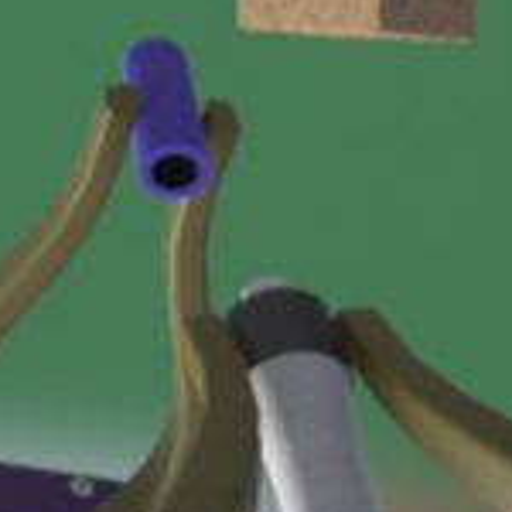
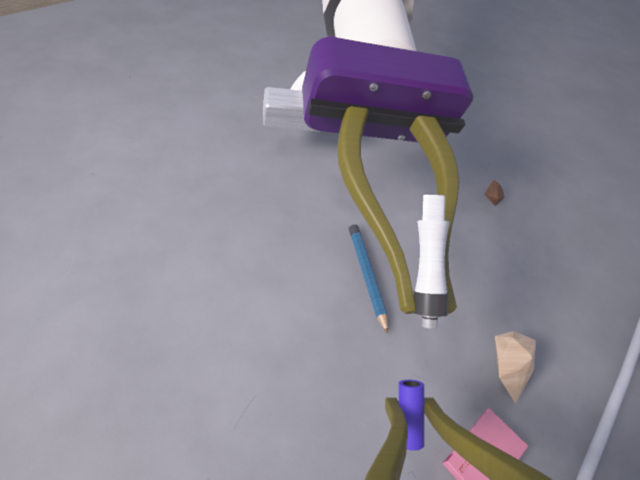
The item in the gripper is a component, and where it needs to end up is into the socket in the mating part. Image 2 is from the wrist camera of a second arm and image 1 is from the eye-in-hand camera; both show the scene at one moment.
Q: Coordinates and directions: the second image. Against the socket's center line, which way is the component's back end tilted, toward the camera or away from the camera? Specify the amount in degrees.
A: Away, 1.1°
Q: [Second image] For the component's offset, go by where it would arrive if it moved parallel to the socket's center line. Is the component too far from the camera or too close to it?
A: Too far from the camera, by 5.3 mm.
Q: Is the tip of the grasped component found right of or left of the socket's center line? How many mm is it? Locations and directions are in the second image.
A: Right, 8.4 mm
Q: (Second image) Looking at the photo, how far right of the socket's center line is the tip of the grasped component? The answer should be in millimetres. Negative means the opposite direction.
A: 8.4
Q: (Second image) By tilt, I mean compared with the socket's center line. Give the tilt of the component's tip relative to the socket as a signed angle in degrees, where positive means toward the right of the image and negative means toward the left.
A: -2.2°
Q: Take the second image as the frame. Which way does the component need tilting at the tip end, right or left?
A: Right
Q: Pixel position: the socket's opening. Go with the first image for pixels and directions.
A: x=174, y=172
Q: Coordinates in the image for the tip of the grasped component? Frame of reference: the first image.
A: x=266, y=292
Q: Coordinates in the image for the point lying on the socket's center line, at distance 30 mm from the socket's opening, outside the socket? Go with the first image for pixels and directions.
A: x=201, y=320
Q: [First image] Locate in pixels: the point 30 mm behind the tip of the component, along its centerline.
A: x=321, y=479
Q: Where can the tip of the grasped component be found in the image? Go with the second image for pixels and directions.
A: x=429, y=327
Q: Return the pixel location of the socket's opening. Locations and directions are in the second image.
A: x=411, y=383
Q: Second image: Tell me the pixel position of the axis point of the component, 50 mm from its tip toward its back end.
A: x=433, y=222
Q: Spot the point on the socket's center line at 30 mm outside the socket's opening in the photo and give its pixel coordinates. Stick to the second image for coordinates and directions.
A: x=411, y=319
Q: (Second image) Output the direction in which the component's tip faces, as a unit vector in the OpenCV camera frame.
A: [-0.04, 1.00, -0.02]
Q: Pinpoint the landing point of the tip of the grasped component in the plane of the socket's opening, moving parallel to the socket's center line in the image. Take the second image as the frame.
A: x=429, y=381
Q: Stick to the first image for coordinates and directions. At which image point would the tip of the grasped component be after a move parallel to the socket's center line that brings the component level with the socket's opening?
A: x=236, y=168
